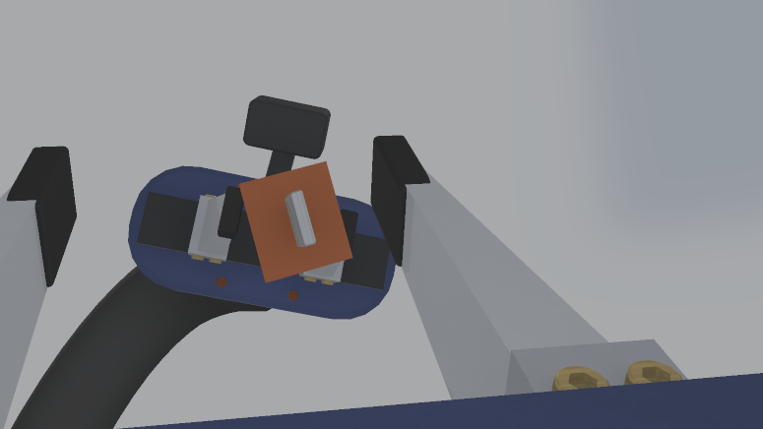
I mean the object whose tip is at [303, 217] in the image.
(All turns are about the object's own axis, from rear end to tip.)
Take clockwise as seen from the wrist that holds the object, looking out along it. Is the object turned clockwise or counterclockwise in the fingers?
clockwise
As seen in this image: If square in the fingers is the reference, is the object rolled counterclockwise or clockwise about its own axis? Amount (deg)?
27° counterclockwise
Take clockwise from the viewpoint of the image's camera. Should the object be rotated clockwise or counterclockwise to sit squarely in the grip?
clockwise
